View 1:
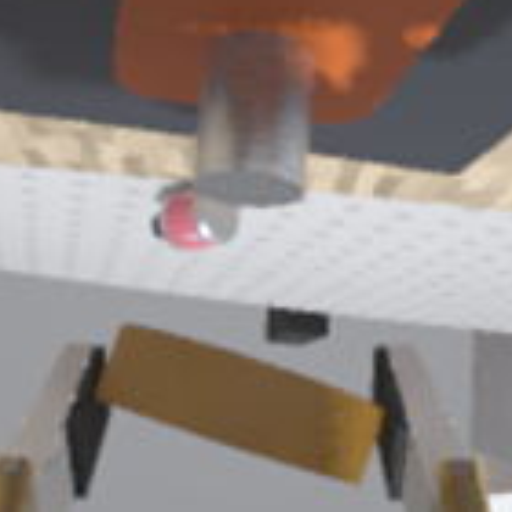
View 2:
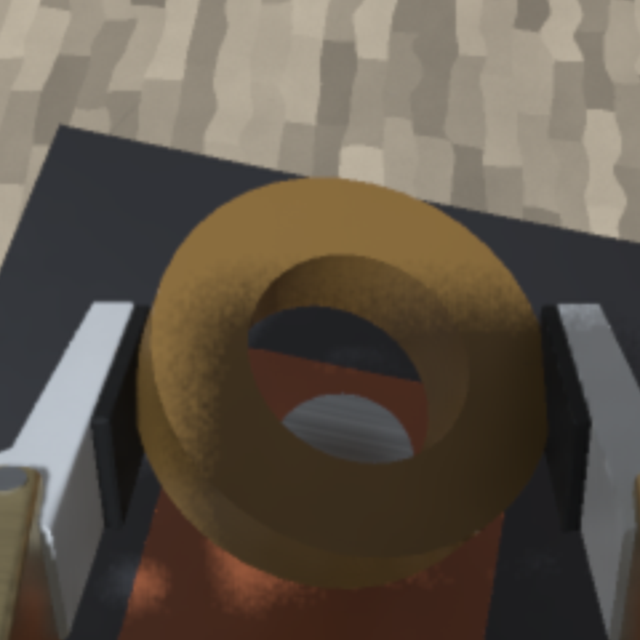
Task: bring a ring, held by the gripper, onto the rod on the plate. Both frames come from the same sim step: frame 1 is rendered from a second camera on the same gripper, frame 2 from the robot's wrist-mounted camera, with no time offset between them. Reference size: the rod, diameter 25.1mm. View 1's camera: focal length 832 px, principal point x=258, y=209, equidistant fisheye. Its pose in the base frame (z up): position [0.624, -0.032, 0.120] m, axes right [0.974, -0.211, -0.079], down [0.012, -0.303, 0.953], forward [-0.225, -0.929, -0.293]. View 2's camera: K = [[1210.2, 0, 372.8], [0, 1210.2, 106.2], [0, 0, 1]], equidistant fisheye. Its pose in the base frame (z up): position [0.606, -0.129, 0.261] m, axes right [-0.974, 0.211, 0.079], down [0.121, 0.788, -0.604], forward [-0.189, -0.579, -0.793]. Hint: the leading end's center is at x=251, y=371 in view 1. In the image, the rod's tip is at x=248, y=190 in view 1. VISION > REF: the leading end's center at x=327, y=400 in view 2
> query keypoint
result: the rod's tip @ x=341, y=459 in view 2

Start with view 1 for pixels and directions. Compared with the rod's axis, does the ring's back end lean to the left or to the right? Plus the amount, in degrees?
left, 14°
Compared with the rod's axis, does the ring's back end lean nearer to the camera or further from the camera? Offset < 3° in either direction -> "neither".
neither
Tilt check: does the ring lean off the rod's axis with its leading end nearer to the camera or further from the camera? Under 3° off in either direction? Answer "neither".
neither
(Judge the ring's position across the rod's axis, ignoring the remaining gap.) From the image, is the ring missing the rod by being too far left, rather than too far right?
No
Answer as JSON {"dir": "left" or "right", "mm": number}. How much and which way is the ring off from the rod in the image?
{"dir": "right", "mm": 3.9}
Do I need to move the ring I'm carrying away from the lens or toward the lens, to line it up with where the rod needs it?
I need to move it away from the lens.
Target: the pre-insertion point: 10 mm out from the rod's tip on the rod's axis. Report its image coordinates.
x=244, y=234
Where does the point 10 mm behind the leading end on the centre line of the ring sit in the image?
x=235, y=418
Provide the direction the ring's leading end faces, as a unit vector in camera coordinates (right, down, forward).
[0.31, -0.91, 0.27]
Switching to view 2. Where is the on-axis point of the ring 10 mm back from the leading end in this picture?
x=348, y=371
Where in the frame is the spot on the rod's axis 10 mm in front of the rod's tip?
x=344, y=438
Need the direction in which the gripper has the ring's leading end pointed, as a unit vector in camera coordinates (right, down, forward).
[-0.31, 0.59, 0.75]
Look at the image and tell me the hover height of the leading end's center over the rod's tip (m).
0.0398 m
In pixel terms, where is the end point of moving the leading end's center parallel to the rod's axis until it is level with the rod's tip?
x=317, y=491
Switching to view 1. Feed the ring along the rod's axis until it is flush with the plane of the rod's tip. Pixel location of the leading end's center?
x=266, y=182
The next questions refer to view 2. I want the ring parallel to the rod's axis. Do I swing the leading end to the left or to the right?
right
